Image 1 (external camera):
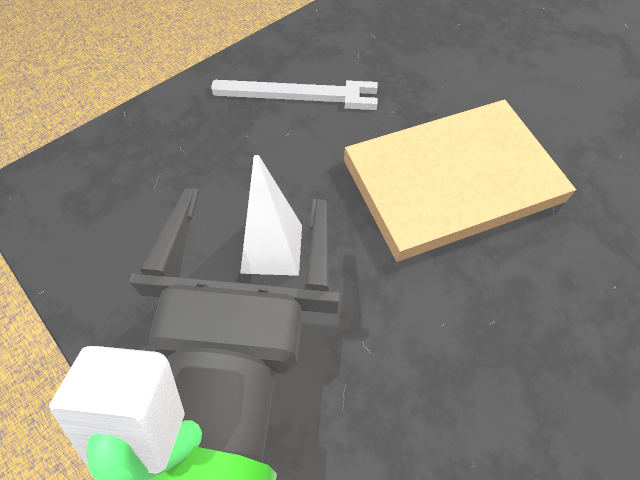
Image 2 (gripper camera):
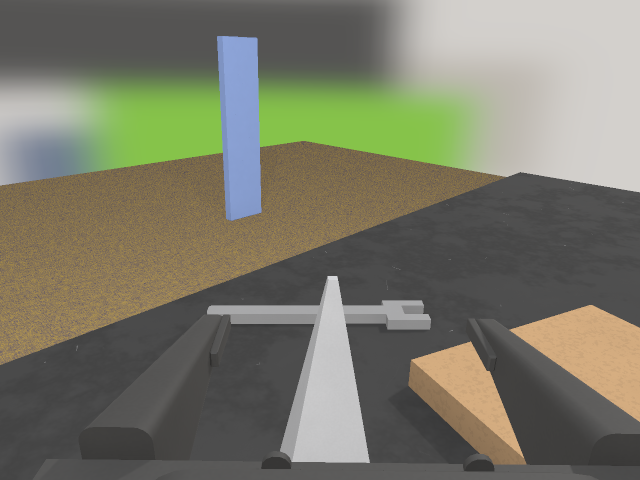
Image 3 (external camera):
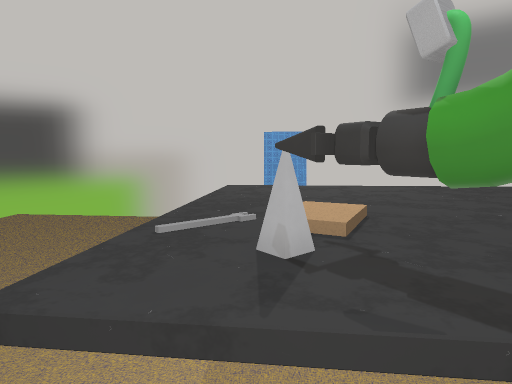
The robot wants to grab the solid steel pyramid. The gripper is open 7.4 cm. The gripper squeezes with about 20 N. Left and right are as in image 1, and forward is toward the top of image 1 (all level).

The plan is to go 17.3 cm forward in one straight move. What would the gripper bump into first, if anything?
The solid steel pyramid
